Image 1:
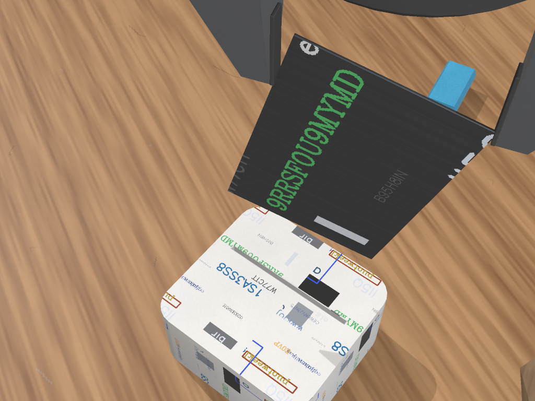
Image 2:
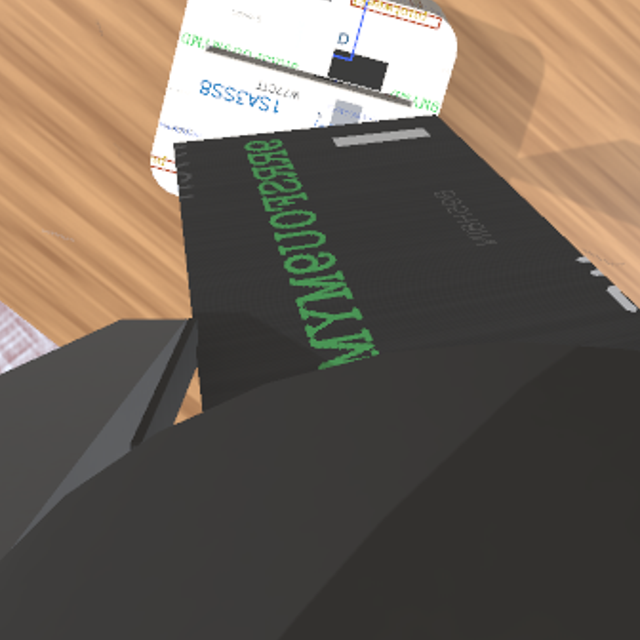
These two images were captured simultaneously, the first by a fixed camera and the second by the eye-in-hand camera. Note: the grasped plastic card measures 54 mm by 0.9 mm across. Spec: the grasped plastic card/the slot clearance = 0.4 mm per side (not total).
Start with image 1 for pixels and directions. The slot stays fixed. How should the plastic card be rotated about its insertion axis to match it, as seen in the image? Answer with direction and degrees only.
clockwise 17 degrees
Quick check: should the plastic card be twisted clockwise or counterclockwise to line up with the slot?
clockwise
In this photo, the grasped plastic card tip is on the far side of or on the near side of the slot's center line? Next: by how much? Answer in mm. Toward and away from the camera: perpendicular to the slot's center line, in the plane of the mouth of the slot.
near side, 3 mm
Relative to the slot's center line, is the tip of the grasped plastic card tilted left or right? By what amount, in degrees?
left, 14°
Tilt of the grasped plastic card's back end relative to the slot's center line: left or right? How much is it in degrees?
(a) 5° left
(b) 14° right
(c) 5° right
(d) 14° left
b
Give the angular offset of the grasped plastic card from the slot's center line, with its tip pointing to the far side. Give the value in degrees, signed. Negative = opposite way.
10
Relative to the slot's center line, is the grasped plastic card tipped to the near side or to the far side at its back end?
near side
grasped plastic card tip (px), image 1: (300, 224)
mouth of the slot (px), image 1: (287, 283)
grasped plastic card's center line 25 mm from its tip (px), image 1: (321, 192)
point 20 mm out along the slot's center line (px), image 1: (288, 256)
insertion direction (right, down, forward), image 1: [0.00, 0.59, 0.81]
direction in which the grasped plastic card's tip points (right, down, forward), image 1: [-0.23, 0.42, 0.88]
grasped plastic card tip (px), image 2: (309, 129)
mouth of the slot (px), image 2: (309, 76)
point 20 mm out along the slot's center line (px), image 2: (301, 94)
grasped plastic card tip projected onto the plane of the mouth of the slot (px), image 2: (325, 81)
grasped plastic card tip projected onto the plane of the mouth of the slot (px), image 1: (295, 289)
